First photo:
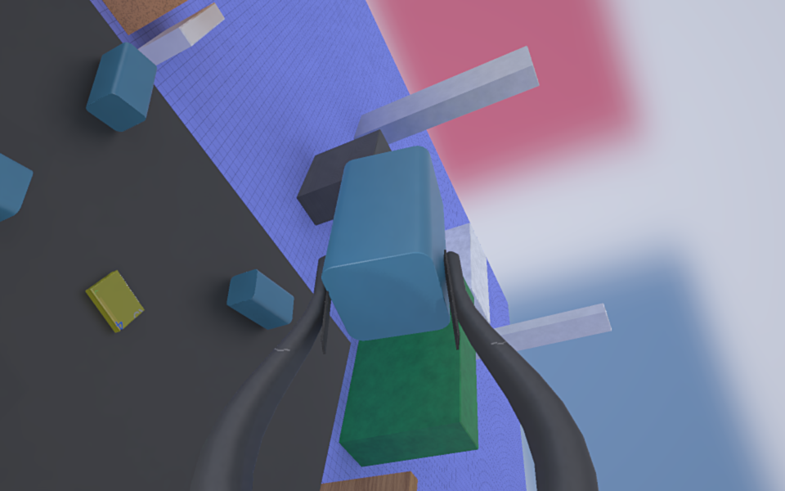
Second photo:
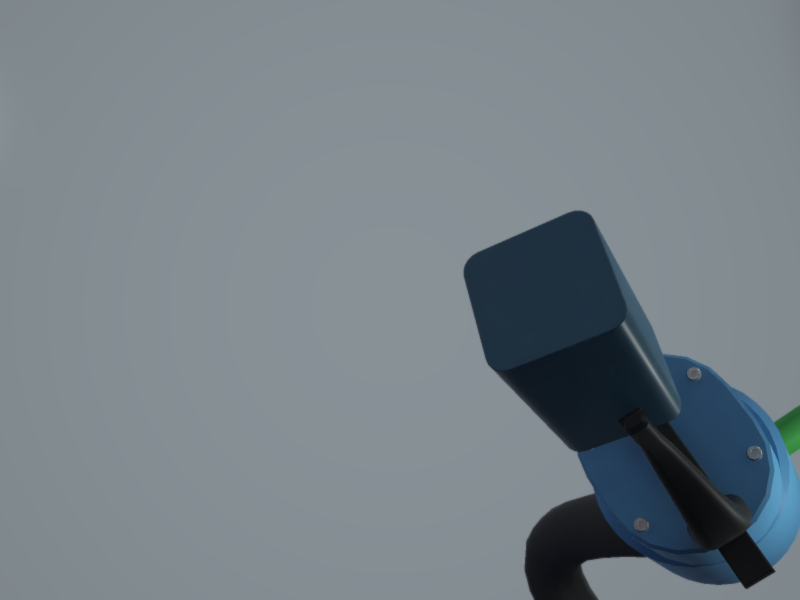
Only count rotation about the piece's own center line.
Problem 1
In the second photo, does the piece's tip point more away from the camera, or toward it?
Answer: toward

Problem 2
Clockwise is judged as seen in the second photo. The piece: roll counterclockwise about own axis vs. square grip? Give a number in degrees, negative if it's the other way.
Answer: -14
